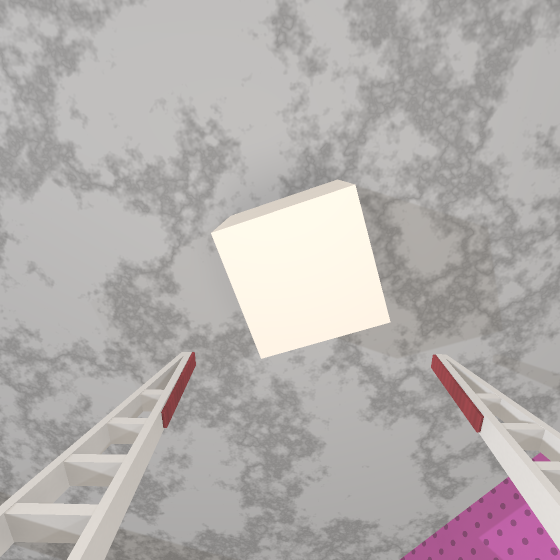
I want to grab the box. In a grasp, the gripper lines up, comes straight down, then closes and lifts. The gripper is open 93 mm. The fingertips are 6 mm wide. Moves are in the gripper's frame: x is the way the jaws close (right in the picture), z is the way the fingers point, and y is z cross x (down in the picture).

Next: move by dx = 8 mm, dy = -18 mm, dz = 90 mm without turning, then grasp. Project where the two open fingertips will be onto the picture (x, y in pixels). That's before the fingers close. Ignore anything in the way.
(242, 257) and (390, 257)

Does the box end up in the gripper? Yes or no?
No
